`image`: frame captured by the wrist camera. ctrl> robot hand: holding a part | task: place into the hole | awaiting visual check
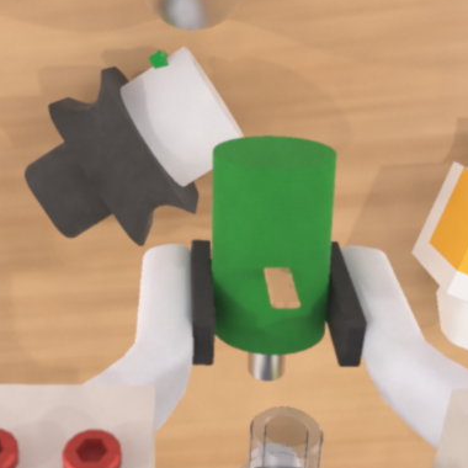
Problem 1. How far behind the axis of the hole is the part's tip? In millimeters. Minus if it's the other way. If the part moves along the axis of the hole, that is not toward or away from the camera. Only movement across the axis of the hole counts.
+9.2
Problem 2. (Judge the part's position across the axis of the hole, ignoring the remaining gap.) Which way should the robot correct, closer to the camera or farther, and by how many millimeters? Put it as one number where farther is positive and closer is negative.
-9.2 mm
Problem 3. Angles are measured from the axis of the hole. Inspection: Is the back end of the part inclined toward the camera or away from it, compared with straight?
The back end is inclined 2° away from the camera.
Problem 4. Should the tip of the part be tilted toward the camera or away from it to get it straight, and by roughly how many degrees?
Away from the camera, 2°
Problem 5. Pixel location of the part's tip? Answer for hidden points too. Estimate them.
x=266, y=370
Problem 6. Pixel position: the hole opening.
x=286, y=429
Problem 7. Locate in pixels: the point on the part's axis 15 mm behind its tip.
x=270, y=263
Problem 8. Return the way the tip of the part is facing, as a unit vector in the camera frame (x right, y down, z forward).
[0.00, 0.96, 0.29]
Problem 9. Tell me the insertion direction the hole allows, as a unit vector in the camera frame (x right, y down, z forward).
[-0.01, 0.95, 0.32]
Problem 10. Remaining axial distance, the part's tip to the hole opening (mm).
0.9 mm
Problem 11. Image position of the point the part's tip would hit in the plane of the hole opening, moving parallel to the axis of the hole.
x=265, y=375
